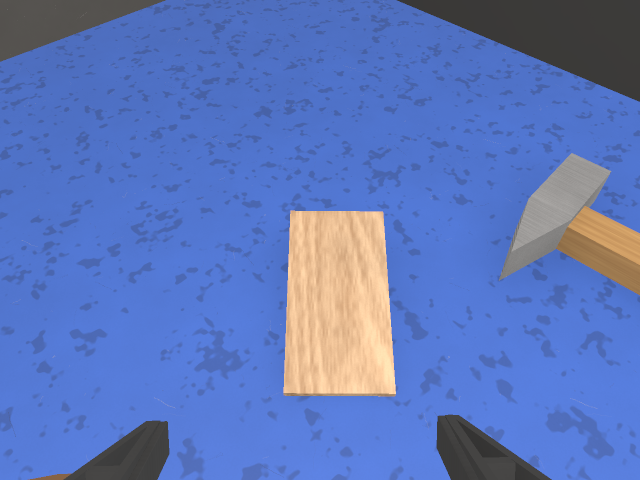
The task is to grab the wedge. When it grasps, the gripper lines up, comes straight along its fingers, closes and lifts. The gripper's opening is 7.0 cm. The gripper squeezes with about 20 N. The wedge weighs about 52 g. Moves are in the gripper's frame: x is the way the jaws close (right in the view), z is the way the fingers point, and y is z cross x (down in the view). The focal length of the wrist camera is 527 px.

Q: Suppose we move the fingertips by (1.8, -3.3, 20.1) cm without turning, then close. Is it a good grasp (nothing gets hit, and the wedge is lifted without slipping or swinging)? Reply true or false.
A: true

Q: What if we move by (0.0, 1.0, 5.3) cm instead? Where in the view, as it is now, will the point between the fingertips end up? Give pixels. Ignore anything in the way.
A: (304, 385)

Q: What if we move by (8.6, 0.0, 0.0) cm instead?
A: (626, 427)
